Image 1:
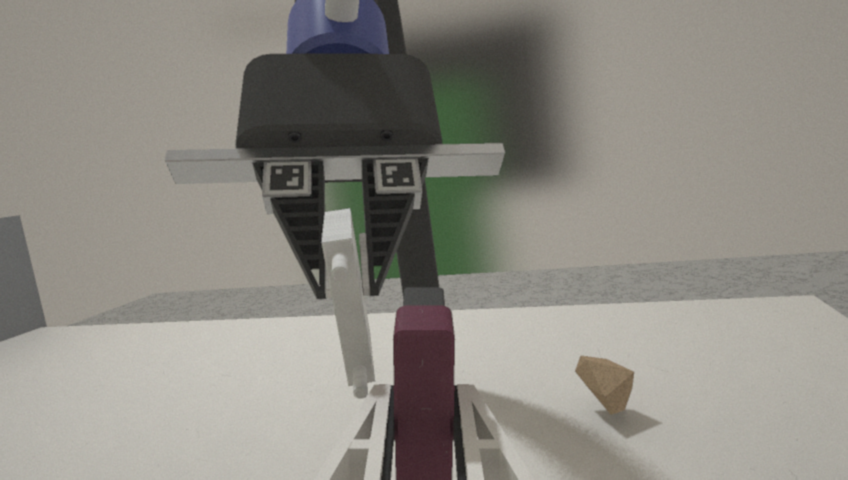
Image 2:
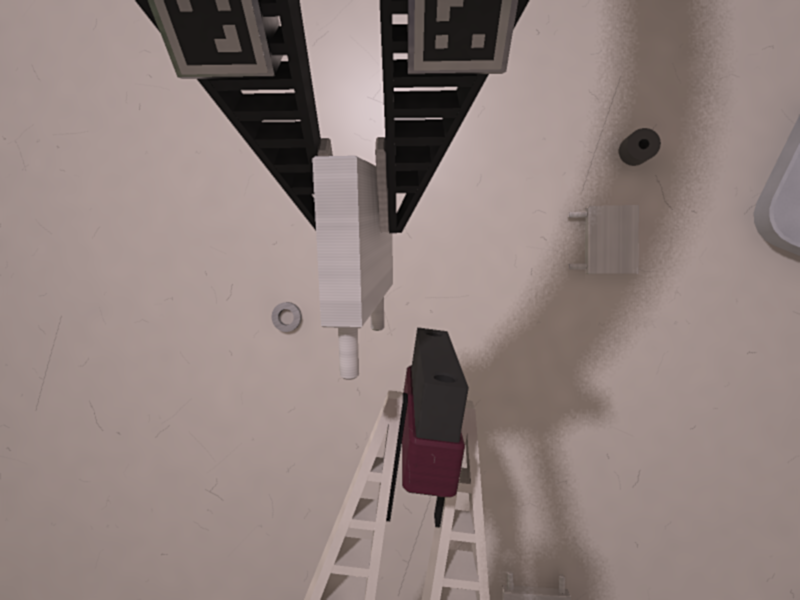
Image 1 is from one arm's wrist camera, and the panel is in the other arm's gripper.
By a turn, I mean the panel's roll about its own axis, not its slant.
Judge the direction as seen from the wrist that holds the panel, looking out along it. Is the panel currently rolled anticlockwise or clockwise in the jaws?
clockwise
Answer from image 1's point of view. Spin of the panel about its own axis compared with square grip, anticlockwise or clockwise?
anticlockwise
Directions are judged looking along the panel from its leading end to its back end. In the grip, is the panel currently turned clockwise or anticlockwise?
anticlockwise
